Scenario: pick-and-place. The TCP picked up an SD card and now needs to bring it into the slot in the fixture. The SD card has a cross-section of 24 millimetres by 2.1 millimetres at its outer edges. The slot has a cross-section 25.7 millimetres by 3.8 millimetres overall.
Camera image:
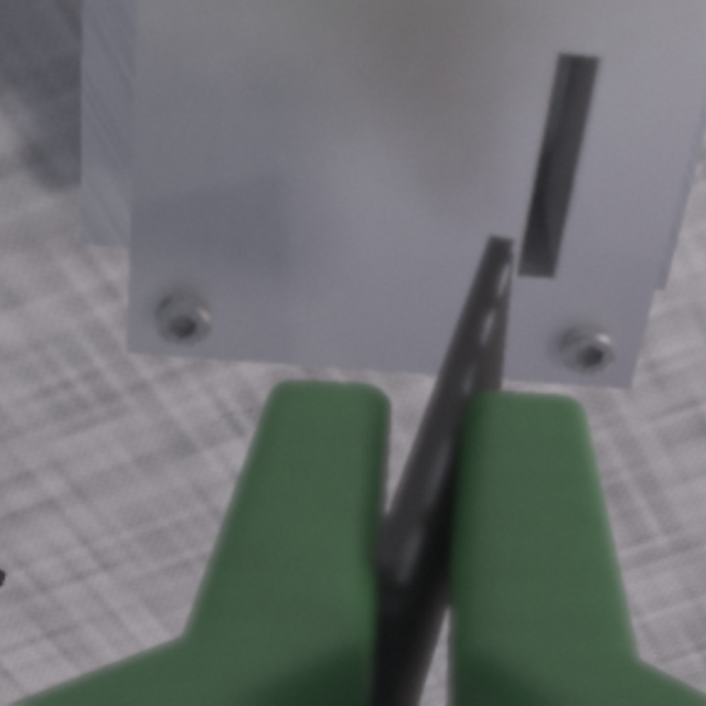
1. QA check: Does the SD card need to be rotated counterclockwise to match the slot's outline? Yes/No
No
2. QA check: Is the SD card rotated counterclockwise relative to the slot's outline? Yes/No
Yes
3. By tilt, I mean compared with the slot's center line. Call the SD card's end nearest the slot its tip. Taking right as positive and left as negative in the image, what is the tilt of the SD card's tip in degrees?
16°
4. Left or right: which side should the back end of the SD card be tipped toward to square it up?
Right
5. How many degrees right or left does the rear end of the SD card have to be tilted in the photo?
16° right.
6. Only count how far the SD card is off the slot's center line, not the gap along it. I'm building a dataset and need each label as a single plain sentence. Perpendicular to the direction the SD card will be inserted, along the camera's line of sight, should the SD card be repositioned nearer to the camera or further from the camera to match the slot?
It should be repositioned nearer to the camera.
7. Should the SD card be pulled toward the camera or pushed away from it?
pulled
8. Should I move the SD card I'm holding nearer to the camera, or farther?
I should move it nearer.
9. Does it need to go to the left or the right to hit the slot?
right
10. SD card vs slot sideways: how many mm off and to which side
7.3 mm, left
